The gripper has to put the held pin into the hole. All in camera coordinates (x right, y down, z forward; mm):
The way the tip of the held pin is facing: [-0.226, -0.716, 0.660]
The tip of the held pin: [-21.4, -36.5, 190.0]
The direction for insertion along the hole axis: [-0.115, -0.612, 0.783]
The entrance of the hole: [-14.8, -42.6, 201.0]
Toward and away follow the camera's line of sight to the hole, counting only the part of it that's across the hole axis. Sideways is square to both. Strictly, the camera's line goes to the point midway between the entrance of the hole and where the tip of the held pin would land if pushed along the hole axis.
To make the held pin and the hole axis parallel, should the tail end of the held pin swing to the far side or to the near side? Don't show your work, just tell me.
near side
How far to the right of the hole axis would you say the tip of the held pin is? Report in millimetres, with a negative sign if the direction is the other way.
-8.0
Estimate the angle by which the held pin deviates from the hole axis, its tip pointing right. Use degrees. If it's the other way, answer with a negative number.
-6
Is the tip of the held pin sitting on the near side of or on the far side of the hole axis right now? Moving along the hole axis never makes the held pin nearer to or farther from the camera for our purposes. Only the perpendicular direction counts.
near side
